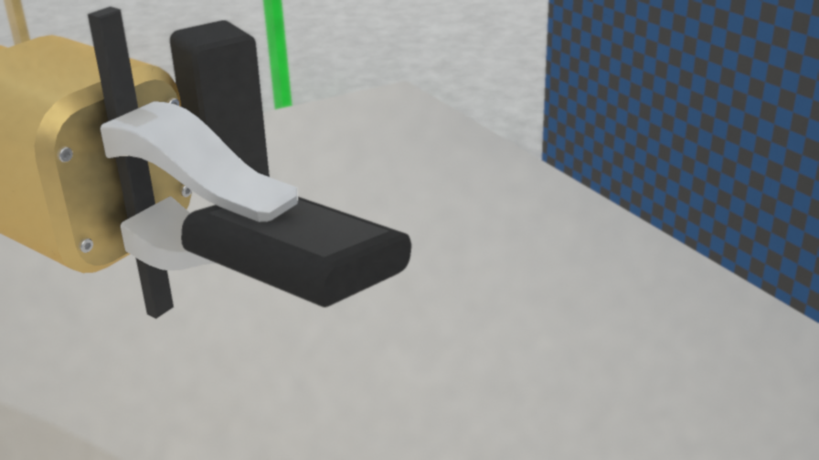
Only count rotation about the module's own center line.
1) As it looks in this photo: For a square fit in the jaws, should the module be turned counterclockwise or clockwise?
counterclockwise
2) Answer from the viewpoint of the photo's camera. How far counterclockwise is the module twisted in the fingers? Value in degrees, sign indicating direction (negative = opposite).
-13
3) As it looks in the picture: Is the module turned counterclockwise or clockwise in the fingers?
clockwise
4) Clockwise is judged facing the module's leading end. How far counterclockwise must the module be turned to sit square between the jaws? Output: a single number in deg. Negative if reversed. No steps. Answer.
13
